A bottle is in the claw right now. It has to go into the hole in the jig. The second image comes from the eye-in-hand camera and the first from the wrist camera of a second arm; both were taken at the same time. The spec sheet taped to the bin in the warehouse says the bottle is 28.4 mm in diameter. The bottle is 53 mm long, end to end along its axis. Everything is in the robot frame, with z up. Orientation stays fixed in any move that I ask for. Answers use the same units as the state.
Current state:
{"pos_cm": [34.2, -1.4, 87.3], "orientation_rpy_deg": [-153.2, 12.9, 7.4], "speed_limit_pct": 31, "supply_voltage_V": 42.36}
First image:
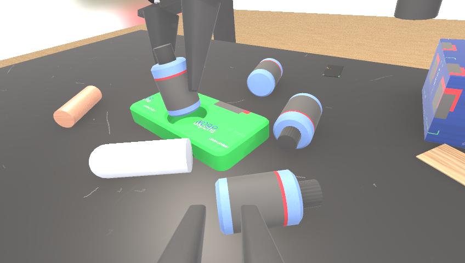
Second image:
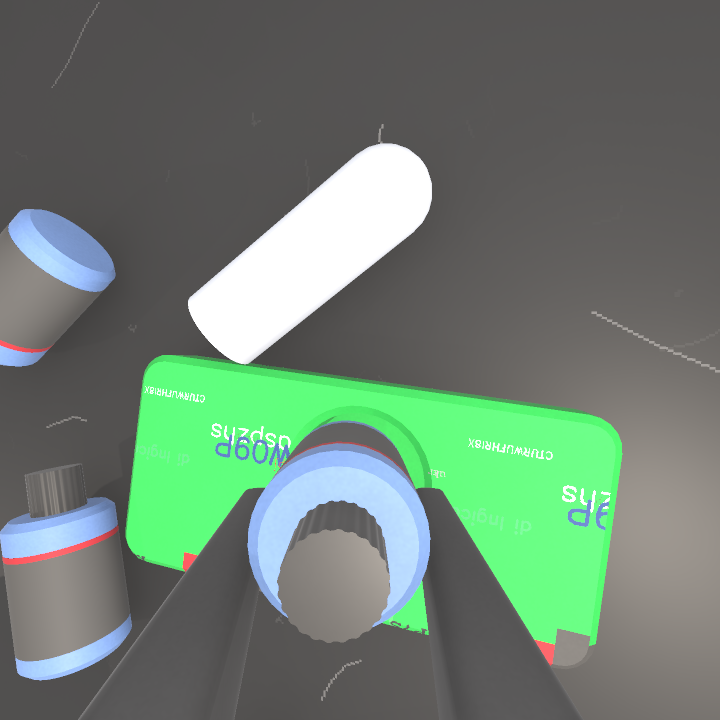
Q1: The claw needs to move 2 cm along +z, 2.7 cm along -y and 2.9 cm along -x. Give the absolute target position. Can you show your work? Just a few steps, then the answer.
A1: Now at [34.2, -1.4, 87.3]
Move by [-2.9, -2.7, 2.0]
x: 34.2 - 2.9 = 31.3
y: -1.4 - 2.7 = -4.1
z: 87.3 + 2.0 = 89.3
Answer: [31.3, -4.1, 89.3]
